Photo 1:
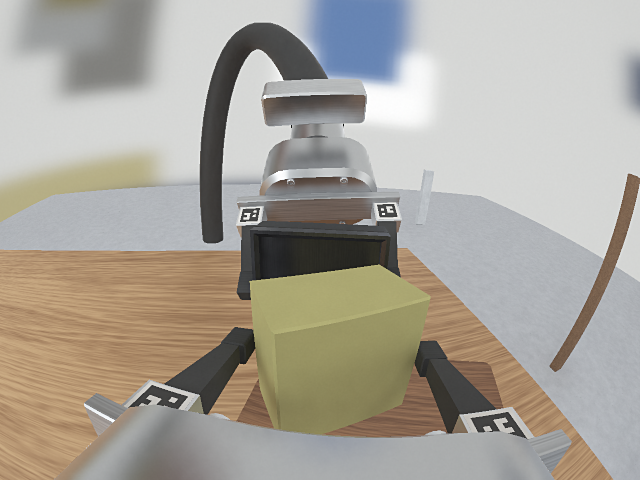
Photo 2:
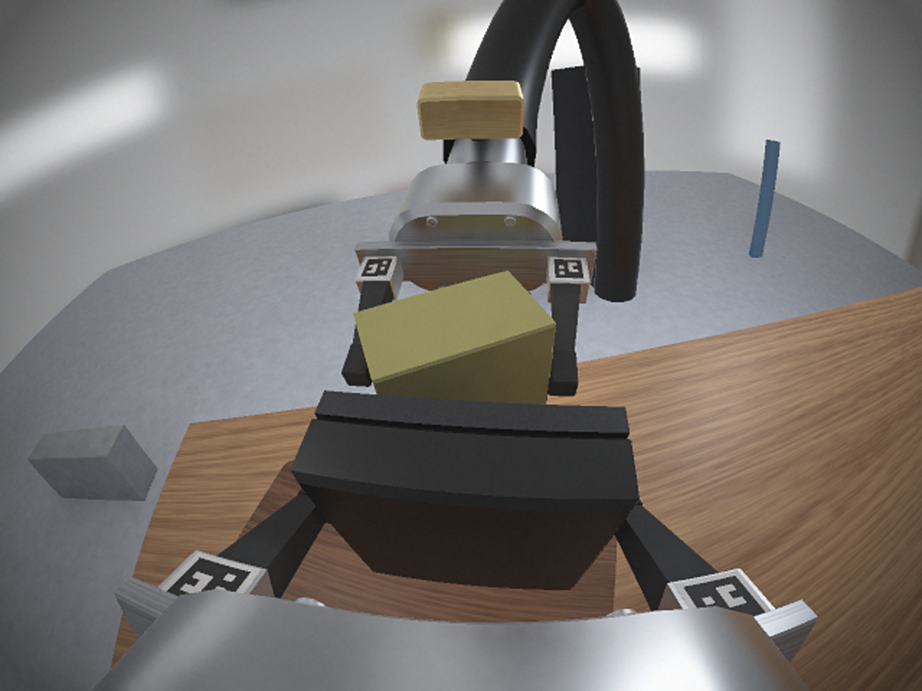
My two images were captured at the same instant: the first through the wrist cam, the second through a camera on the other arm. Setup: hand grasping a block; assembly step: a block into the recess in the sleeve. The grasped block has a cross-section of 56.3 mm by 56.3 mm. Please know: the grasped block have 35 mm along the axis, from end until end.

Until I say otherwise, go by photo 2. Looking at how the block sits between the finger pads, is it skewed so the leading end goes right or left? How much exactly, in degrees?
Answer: 28 degrees right

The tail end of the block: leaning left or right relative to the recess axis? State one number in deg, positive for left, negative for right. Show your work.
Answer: Leading end at [475, 414]
30 mm back along its center line: [445, 357]
If it were straight, that would be at [483, 351]
The difference has a component of 36.9 px left
At about 2.64 px/mm, that's 36.9 / 2.64 = 14.0 mm
Its tail end leans asin(14.0 / 30) = 28° that way, so its leading end points right
Answer: 28

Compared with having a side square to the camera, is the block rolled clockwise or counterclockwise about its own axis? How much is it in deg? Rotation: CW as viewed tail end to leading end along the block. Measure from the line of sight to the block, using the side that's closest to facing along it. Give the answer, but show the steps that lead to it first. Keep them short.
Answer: Across its leading end, its midline runs from [395, 441] to [548, 388]
Square to the camera, that would run from [401, 451] to [547, 375]
So it's rolled about 14° counterclockwise
Answer: 14 degrees counterclockwise

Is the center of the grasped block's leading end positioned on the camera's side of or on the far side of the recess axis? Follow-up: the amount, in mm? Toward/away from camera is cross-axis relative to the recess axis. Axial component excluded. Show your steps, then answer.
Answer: Photo 2: leading end at [475, 414], recess at [474, 477]
Photo 1: leading end at [317, 330], recess at [317, 297]
Let g be the gap along the axis, d the offset away from photo 2's camera, and s the offset to the right in photo 2
s ≈ -2.3 mm
In photo 2 it looks 20.5 mm out along the axis: 0.88 g - 0.48 d - 0.01 s = 20.5
In photo 1 it looks 14.3 mm out along the axis: 0.47 g + 0.85 d + 0.24 s = 14.3
Solving: g = 25.2 mm, d = 3.5 mm
Answer: 3.5 mm to the far side

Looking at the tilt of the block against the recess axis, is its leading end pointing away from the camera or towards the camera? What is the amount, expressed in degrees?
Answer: 4 degrees towards

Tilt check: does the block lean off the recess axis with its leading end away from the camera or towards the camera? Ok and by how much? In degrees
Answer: 4 degrees towards
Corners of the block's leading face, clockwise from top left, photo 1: [251, 281], [376, 265], [363, 361], [261, 386]
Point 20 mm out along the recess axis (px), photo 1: [312, 317]
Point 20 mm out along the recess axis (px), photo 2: [481, 421]
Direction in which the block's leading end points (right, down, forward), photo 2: [0.35, 0.61, -0.71]
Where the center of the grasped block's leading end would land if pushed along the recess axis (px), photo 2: [466, 482]
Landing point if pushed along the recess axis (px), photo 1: [322, 303]
